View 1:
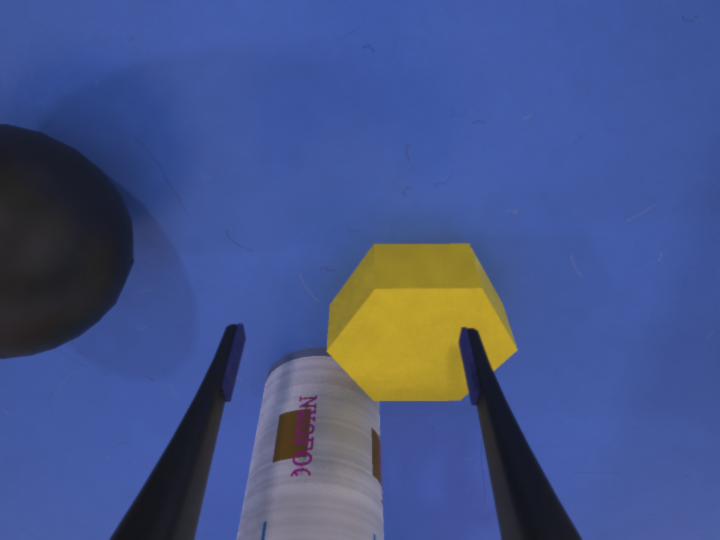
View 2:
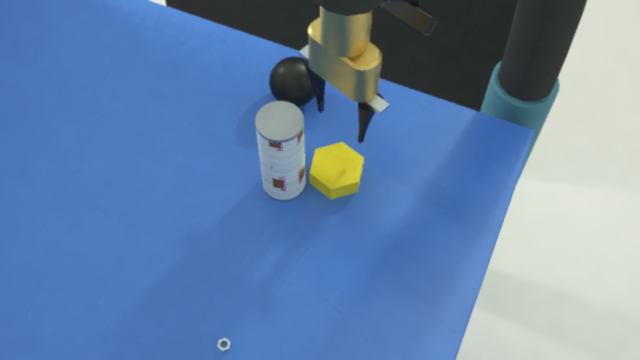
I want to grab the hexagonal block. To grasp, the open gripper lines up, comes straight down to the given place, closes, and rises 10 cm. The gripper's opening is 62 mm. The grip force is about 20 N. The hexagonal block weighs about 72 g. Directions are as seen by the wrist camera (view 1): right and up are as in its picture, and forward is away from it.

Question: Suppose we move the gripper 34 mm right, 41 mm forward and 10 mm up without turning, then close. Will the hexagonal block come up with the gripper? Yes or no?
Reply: No

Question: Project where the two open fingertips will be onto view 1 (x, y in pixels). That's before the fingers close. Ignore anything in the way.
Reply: (363, 289) and (529, 292)

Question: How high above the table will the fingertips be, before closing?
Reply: 10 mm
